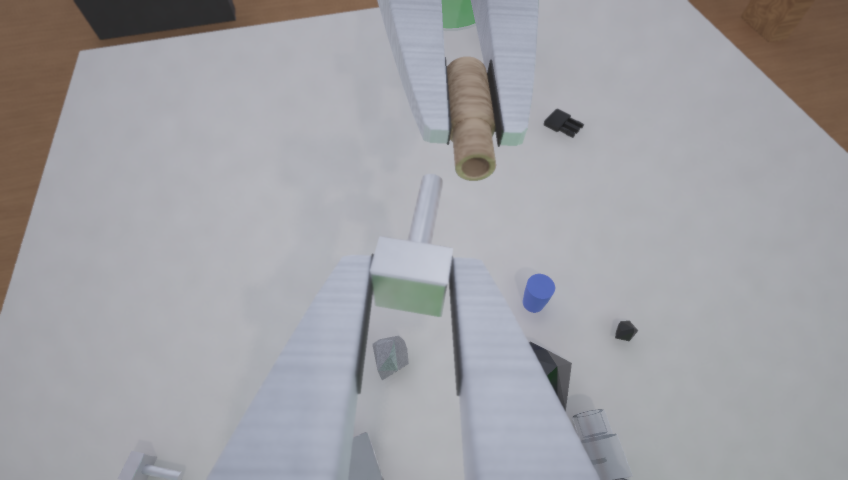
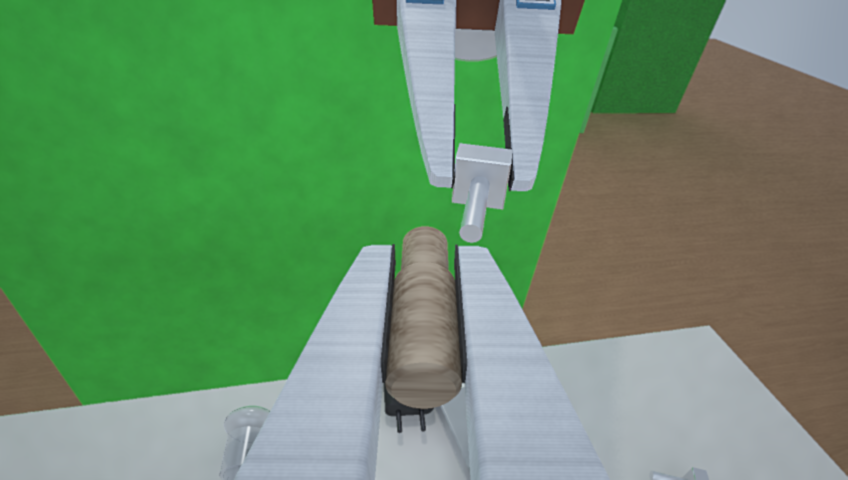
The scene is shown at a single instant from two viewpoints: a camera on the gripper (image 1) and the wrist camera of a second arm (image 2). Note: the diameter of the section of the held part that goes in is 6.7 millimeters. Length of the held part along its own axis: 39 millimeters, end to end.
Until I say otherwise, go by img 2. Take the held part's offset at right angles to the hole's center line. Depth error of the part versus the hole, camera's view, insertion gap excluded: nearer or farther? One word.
farther
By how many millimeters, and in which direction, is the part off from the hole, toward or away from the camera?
1.7 mm away from the camera
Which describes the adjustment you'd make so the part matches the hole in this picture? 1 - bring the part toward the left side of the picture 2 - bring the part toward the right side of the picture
1
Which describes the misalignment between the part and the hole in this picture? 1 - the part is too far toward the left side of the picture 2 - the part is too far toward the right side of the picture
2
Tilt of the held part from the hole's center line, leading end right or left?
left
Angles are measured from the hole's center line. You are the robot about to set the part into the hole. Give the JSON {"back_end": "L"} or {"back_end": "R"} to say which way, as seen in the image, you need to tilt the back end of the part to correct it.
{"back_end": "L"}
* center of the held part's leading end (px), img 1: [432, 181]
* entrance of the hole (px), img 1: [475, 168]
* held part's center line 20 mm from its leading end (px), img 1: [420, 235]
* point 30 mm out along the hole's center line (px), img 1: [485, 249]
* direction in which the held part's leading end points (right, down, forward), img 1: [0.17, -0.81, 0.56]
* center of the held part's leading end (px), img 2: [470, 233]
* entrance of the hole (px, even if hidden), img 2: [425, 243]
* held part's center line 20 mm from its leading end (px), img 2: [477, 197]
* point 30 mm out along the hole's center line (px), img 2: [425, 187]
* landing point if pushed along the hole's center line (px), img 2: [472, 245]
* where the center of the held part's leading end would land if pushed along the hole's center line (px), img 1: [431, 168]
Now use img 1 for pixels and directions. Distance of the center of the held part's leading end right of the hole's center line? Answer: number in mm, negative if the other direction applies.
-13.5
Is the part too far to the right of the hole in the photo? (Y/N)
N
